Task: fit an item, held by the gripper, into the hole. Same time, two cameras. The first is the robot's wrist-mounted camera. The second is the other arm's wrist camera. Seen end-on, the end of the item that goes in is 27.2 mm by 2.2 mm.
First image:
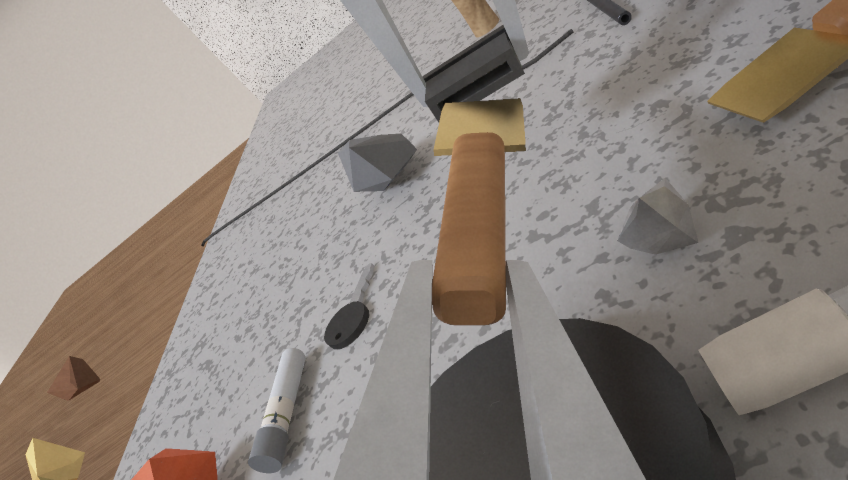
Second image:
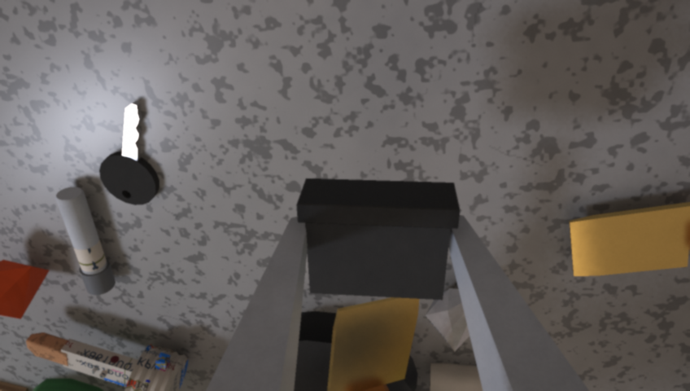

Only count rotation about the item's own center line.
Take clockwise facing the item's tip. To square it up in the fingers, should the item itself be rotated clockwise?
No
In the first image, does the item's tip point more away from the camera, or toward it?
Away
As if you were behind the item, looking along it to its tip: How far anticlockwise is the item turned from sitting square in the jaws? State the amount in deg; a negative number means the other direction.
5.7
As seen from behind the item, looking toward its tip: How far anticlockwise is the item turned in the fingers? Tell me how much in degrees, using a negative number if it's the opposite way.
5.7
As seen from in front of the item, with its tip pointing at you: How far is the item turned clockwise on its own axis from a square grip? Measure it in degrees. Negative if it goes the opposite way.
5.7
